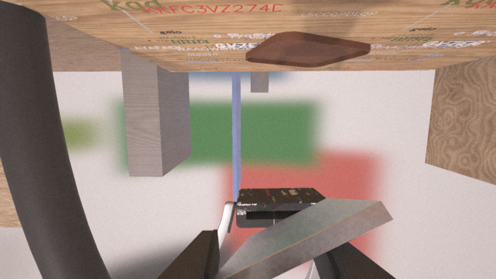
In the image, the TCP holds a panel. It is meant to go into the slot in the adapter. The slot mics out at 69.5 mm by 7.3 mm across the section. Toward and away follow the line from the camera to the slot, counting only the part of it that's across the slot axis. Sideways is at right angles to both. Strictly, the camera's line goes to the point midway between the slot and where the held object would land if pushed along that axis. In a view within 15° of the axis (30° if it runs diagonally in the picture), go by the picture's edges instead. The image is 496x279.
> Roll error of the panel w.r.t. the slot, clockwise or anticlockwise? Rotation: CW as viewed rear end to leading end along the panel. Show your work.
Across its leading end, its midline runs from (251, 240) to (329, 201)
Matched to the slot, that would run from (246, 220) to (336, 222)
So it's rolled about 26° anticlockwise
Answer: anticlockwise
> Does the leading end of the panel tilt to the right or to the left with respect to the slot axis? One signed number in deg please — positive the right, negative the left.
2
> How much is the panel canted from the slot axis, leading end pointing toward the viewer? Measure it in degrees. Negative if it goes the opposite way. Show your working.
Leading end at (289, 221)
50 mm back along its center line: (291, 231)
If it were straight, that would be at (307, 258)
The difference has a component of 28.5 px toward the viewer
At about 1.81 px/mm, that's 28.5 / 1.81 = 15.7 mm
Its rear end leans asin(15.7 / 50) = 18° that way, so its leading end points away from the viewer
Answer: -18
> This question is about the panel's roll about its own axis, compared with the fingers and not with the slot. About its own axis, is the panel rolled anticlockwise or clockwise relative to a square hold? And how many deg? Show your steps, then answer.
Across its leading end, its midline runs from (251, 240) to (329, 201)
Square in the fingers, that would run from (246, 221) to (335, 221)
So it's rolled about 25° anticlockwise
Answer: anticlockwise, 25°
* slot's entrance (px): (286, 214)
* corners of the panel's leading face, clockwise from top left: (249, 236), (326, 197), (331, 205), (252, 245)
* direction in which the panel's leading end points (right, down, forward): [0.18, 0.27, 0.95]
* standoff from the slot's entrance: 14.1 mm
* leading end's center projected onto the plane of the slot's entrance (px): (286, 214)
